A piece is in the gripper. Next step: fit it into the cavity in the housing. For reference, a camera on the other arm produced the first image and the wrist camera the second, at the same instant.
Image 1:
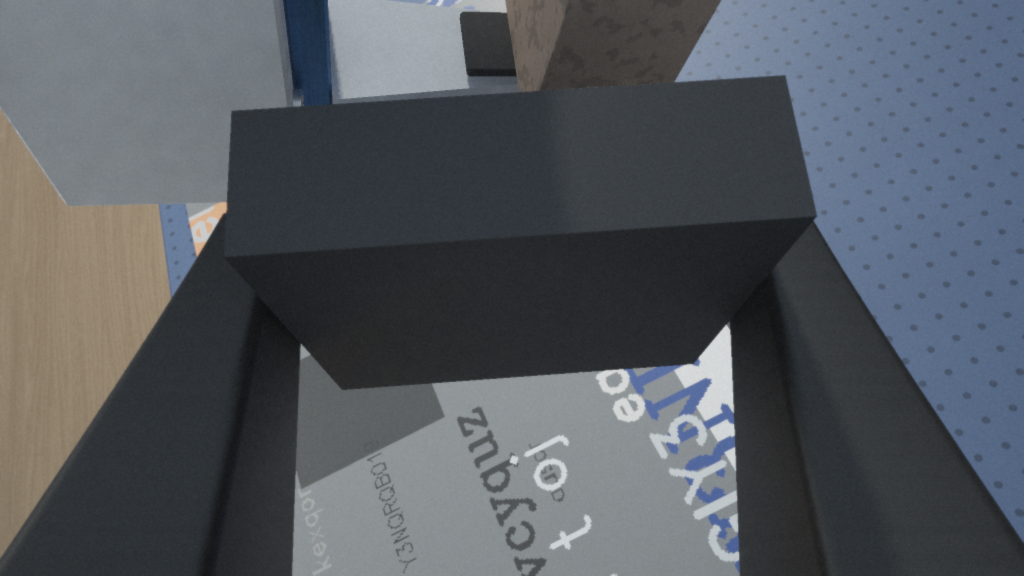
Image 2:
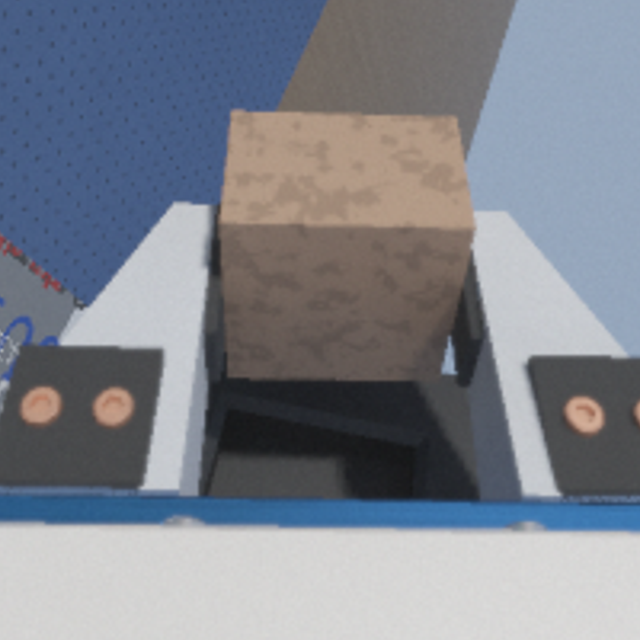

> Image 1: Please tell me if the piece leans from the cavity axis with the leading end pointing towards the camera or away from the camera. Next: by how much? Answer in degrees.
Towards, 2°
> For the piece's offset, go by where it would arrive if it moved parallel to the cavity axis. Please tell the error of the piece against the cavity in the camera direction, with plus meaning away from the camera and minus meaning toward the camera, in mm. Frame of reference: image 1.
+3 mm
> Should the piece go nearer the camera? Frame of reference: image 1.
Yes
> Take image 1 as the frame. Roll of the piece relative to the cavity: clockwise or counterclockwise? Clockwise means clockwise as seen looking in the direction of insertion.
Counterclockwise
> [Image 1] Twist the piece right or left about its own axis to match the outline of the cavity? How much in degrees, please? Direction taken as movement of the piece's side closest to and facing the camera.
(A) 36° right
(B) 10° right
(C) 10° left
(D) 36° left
C
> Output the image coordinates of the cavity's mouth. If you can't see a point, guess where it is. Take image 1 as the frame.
[526, 215]
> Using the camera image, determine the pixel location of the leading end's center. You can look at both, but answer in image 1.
[615, 69]
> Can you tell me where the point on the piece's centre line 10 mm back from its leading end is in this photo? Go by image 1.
[604, 15]
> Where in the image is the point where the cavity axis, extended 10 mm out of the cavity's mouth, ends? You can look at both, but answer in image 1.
[520, 150]
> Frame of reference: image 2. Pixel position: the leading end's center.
[332, 322]
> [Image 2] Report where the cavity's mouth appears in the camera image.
[310, 481]
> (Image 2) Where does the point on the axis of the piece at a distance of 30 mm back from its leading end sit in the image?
[343, 198]
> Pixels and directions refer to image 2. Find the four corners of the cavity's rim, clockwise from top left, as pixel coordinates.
[228, 401], [418, 441], [405, 574], [191, 527]
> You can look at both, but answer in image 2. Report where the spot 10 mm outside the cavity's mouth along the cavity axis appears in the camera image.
[315, 450]
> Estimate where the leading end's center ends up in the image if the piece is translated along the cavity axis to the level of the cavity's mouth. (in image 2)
[321, 400]
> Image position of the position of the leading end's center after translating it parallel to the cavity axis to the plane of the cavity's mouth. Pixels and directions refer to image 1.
[635, 210]
